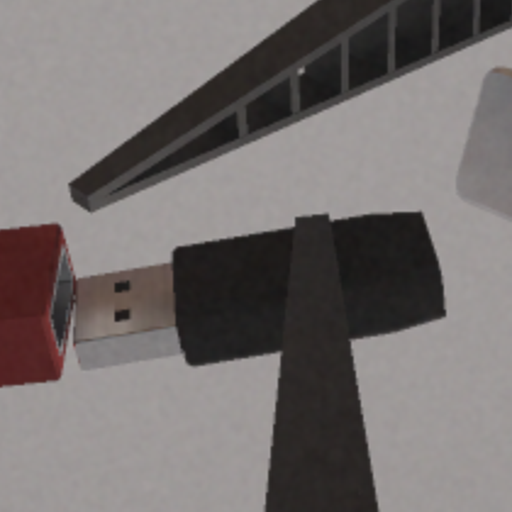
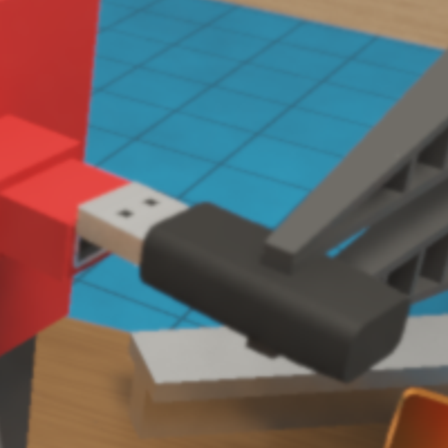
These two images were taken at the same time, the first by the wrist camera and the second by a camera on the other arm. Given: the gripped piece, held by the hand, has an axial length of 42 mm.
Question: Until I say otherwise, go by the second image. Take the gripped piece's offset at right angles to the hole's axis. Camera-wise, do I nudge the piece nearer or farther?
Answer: farther
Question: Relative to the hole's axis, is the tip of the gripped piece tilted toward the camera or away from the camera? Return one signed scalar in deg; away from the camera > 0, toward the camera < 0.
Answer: 4
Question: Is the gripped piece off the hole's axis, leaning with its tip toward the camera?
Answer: No
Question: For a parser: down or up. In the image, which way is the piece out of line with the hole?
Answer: up
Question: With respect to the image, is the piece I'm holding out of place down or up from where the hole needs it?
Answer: up
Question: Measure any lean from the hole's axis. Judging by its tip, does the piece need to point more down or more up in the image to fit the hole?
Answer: down
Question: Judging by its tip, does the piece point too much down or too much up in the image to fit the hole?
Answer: up
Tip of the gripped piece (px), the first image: x=78, y=324
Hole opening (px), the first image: x=61, y=298
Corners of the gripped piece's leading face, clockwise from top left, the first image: x=75, y=277, x=83, y=306, x=80, y=372, x=72, y=343
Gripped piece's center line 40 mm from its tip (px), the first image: x=415, y=266
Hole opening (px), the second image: x=104, y=234
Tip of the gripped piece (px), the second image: x=104, y=207
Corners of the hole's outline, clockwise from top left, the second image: x=79, y=233, x=131, y=205, x=128, y=234, x=76, y=263
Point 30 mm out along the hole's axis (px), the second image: x=294, y=317
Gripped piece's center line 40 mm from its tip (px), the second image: x=362, y=332
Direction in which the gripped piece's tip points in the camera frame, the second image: [-0.65, -0.39, 0.65]
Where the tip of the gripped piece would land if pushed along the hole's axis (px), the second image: x=101, y=205
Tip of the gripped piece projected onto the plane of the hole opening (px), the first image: x=72, y=324
